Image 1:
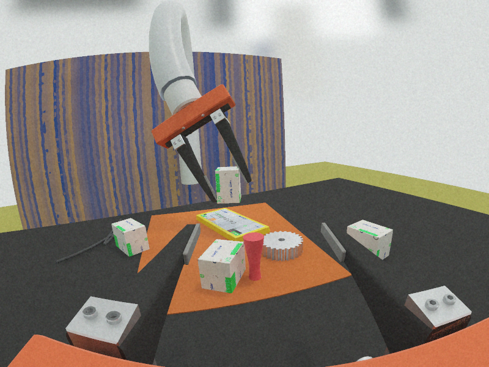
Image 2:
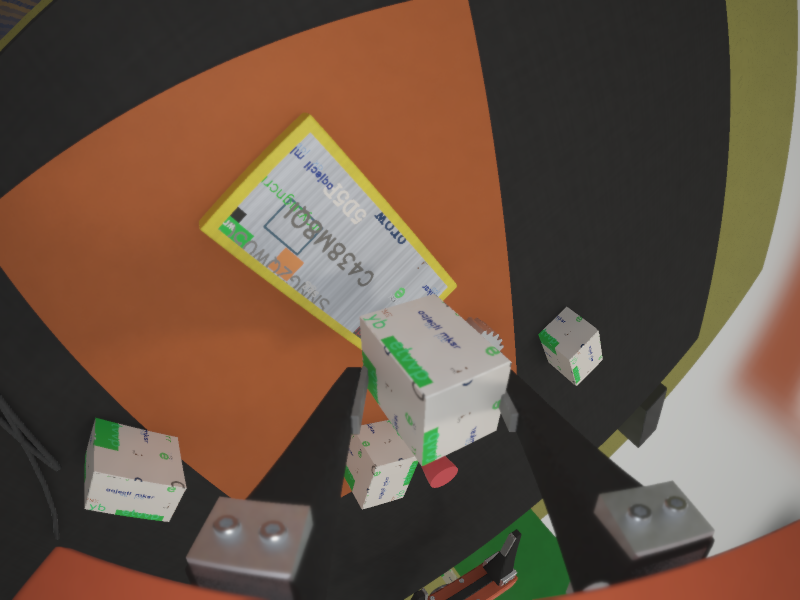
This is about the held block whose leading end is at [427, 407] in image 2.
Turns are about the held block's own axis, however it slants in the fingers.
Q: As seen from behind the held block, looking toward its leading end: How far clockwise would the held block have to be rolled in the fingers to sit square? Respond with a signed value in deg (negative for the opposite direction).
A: +28.4

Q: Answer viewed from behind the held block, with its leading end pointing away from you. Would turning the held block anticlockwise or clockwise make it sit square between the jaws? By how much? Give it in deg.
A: Clockwise, 28.4 deg
